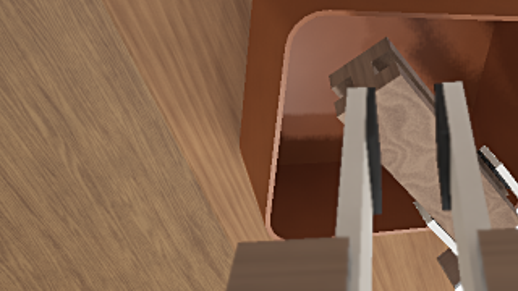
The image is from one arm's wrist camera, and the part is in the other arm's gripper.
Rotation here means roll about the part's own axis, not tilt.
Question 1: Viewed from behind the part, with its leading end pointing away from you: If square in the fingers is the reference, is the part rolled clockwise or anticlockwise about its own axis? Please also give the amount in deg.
11° anticlockwise
